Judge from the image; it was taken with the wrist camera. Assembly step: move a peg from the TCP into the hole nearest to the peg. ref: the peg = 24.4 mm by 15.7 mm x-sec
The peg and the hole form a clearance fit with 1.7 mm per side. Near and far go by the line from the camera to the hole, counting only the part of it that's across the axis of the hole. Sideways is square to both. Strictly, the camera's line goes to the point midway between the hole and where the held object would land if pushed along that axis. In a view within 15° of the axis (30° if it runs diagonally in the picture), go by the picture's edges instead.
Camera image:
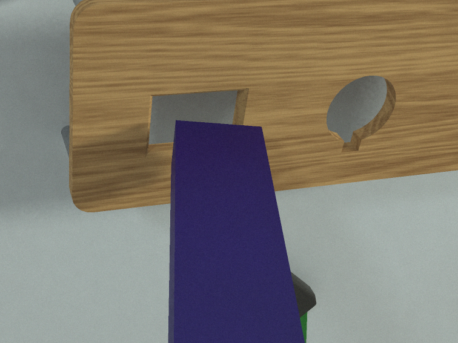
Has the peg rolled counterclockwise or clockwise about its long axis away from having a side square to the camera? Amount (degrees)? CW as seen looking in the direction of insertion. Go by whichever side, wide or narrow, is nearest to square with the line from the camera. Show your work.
Across its tip, its midline runs from (173, 143) to (257, 150)
Square to the camera, that would run from (173, 150) to (258, 143)
So it's rolled about 11° clockwise
So: Clockwise, 11°
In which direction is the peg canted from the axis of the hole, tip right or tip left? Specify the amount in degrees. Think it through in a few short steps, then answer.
Tip at (215, 146)
50 mm back along its center line: (225, 261)
If it were straight, that would be at (287, 263)
The difference has a component of 51.8 px left
At about 4.34 px/mm, that's 51.8 / 4.34 = 11.9 mm
Its tail end leans asin(11.9 / 50) = 14° that way, so its tip points right
So: Right, 14°
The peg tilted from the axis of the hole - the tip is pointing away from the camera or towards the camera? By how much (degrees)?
Away, 11°
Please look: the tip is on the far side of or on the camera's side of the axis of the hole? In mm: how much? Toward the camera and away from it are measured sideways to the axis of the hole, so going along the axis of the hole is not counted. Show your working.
Tip at (215, 146), hole at (196, 123)
Gap along the axis ≈ 7.9 mm
Pushed straight in, it lands at (206, 132)
Its miss has a component of 13.1 px away from the camera
Scale that way ≈ 2.69 px/mm
Offset = 13.1 / 2.69 = 4.9 mm
So: Far side, 4.9 mm
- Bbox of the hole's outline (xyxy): [148, 91, 245, 154]
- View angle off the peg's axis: 32°
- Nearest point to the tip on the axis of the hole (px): (205, 137)
